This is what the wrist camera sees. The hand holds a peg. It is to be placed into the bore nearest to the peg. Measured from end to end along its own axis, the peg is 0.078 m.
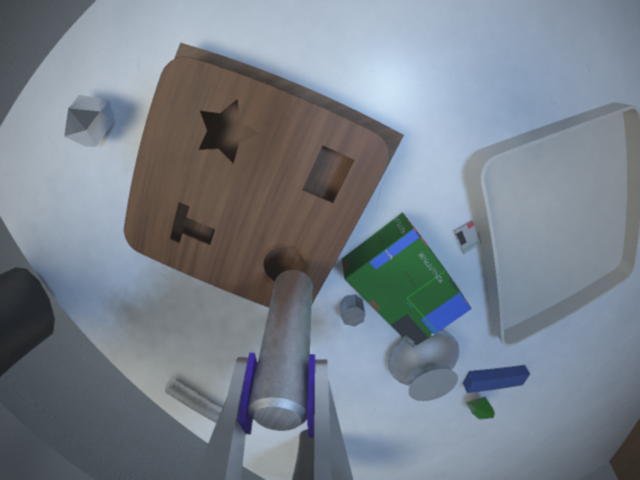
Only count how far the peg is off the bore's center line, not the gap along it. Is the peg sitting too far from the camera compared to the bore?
Yes

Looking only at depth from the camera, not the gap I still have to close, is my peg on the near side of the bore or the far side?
It's on the far side.

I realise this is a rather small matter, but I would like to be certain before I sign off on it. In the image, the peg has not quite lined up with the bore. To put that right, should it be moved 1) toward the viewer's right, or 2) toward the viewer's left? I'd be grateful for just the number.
2

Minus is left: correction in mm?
-6.2 mm
